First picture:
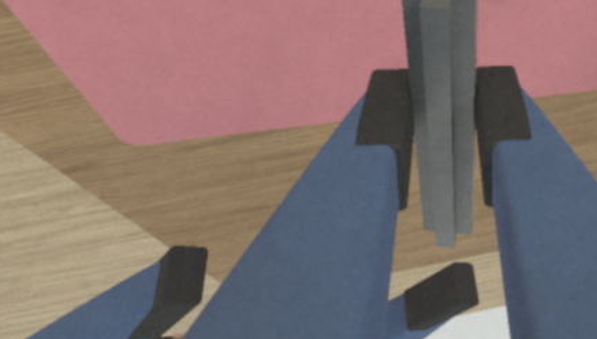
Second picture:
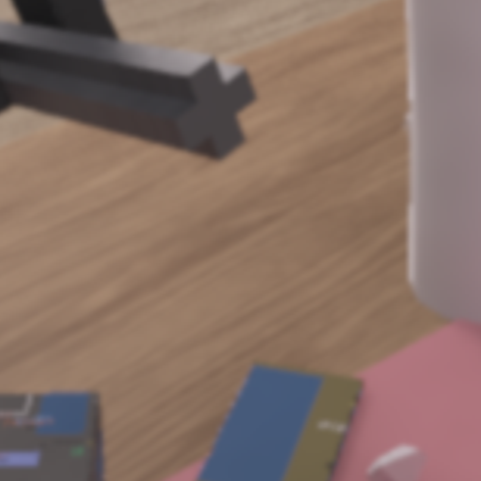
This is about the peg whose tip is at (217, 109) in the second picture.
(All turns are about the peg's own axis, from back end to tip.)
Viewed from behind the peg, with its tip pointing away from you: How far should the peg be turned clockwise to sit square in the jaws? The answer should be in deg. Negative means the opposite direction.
-9.2
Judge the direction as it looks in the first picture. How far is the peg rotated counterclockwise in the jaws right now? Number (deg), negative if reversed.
-9.2
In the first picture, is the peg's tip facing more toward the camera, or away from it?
Away
